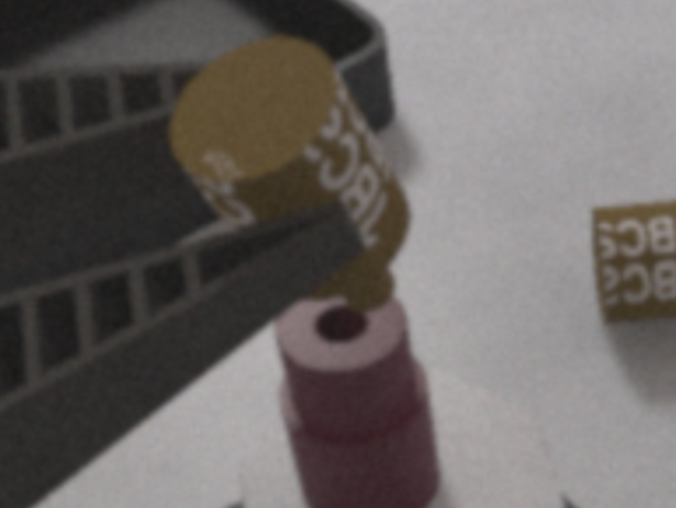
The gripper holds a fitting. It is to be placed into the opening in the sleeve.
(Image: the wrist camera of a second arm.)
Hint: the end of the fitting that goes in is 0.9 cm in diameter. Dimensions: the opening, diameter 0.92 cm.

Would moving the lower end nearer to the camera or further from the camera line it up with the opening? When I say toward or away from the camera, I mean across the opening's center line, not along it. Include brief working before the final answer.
Lower end at (370,290), opening at (341,324)
Gap along the axis ≈ 9.0 mm
Pushed straight in, it lands at (377,332)
Its miss has a component of 13.2 px nearer to the camera
Scale that way ≈ 4.3 px/mm
Offset = 13.2 / 4.3 = 3.1 mm
So: Further

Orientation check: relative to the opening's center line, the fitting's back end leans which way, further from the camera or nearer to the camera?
Nearer

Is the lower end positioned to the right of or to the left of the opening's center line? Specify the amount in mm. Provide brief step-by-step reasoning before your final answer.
Lower end at (370,290), opening at (341,324)
Gap along the axis ≈ 9.0 mm
Pushed straight in, it lands at (377,332)
Its miss has a component of 34.8 px to the right
Scale that way ≈ 6.13 px/mm
Offset = 34.8 / 6.13 = 5.7 mm
So: 5.7 mm right
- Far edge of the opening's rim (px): (337,304)
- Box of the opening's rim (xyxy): [313, 304, 369, 343]
